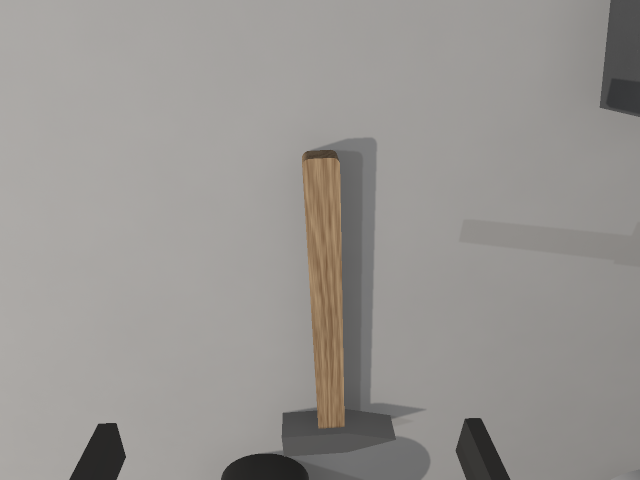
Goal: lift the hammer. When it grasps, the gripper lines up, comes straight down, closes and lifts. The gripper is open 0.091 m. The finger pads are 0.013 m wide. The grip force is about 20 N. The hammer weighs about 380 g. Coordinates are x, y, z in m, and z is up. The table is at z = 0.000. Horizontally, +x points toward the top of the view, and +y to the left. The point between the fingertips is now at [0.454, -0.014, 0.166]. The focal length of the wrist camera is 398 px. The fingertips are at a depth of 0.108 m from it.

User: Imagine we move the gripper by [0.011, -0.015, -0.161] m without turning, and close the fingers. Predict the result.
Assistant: It swings in the fingers, since they grip too far from its center of mass.

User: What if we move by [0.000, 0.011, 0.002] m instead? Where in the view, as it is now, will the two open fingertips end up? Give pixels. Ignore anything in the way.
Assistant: [74, 447] and [420, 441]
